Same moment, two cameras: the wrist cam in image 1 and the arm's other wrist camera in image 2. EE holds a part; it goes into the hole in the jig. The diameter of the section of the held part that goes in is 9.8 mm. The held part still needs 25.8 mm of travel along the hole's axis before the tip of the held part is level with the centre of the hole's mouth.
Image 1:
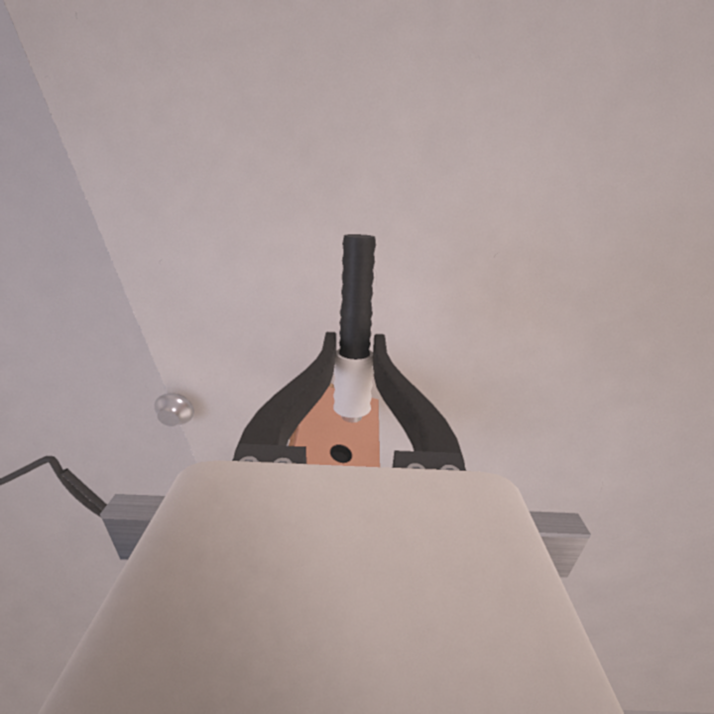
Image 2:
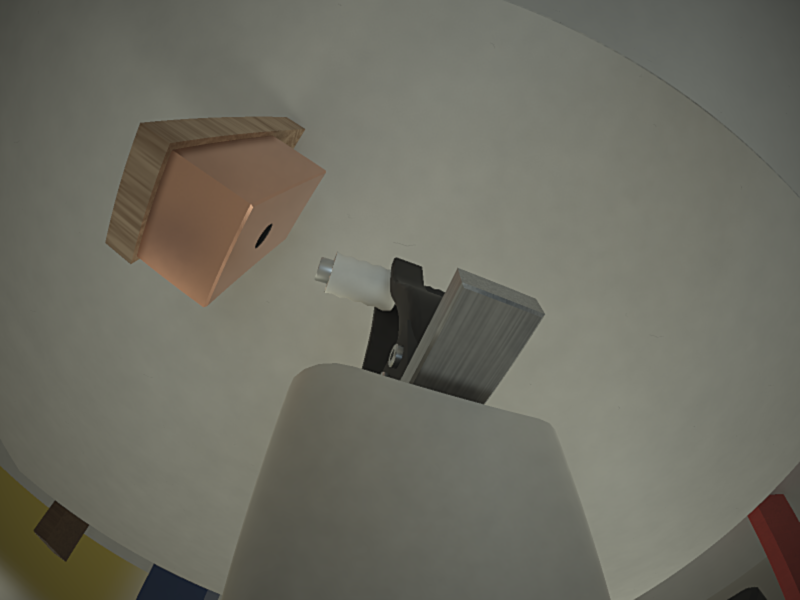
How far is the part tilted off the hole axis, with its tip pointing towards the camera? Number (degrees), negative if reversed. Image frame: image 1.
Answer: 6
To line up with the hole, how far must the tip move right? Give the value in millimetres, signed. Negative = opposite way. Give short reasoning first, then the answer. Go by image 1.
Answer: Tip at (351, 416), hole at (341, 453)
Gap along the axis ≈ 25.8 mm
Pushed straight in, it lands at (337, 452)
Its miss has a component of 3.6 px left
Scale that way ≈ 1.98 px/mm
Offset = 3.6 / 1.98 = 1.8 mm
Answer: 1.8
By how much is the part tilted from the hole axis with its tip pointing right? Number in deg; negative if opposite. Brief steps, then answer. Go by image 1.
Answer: Tip at (351, 416)
50 mm back along its center line: (356, 313)
If it were straight, that would be at (386, 327)
The difference has a component of 34.1 px left
At about 2.5 px/mm, that's 34.1 / 2.5 = 13.6 mm
Its rear end leans asin(13.6 / 50) = 16° that way, so its tip points right
Answer: 16
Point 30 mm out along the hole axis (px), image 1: (358, 411)
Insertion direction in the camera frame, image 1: [-0.28, 0.79, 0.54]
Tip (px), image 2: (317, 268)
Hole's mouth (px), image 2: (263, 236)
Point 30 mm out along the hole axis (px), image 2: (324, 277)
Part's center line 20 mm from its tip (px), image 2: (365, 283)
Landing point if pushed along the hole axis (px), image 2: (265, 232)
